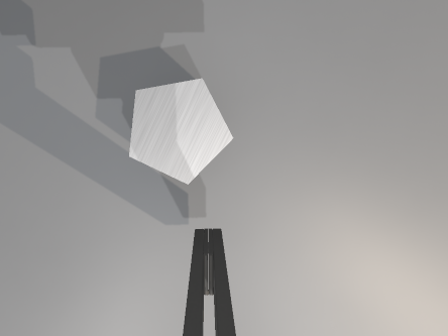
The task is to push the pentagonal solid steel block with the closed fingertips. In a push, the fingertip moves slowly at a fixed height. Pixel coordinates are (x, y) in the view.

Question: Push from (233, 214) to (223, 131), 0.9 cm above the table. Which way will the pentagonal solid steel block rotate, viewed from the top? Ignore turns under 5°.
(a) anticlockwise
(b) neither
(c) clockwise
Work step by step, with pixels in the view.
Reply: In the view, it goes mostly up.
The center of mass is at (180, 129).
The push's line passes right of the center of mass.
Pushing up, right of the center of mass, turns it counterclockwise.
Answer: a
